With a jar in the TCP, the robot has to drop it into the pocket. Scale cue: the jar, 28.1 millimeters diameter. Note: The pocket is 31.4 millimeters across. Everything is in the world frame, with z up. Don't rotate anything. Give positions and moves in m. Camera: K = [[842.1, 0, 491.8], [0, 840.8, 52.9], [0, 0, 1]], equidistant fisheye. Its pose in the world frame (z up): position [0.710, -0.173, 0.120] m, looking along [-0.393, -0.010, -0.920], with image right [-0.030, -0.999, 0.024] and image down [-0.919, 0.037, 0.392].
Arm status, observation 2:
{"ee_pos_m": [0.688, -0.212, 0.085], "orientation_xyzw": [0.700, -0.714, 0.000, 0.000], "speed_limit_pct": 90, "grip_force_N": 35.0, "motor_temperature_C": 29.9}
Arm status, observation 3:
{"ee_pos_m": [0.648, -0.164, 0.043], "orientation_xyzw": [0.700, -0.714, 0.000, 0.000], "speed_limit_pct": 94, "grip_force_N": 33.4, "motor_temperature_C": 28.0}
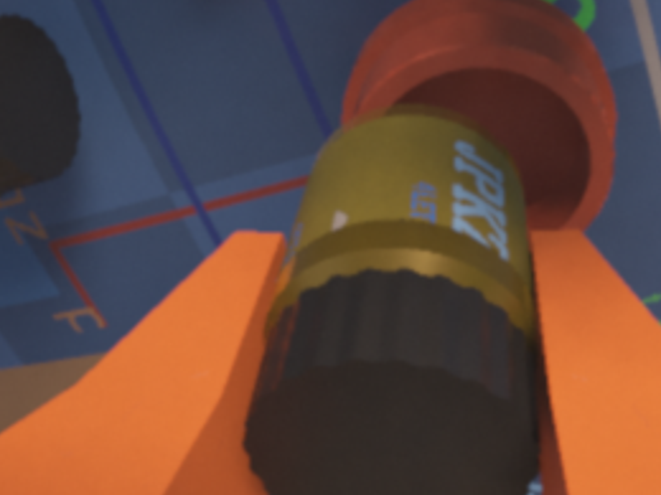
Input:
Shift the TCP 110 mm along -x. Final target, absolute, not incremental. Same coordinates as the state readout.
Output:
[0.538, -0.164, 0.043]
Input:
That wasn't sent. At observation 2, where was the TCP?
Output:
[0.688, -0.212, 0.085]
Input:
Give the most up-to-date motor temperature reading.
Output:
28.0 C
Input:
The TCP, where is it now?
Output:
[0.648, -0.164, 0.043]
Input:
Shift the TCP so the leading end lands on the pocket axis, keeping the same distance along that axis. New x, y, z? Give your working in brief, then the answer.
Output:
Now at [0.648, -0.164, 0.043]
Move by [-0.001, -0.009, 0.000]
x: 0.648 - 0.001 = 0.647
y: -0.164 - 0.009 = -0.173
z: 0.043 + 0.000 = 0.043
Answer: [0.647, -0.173, 0.043]
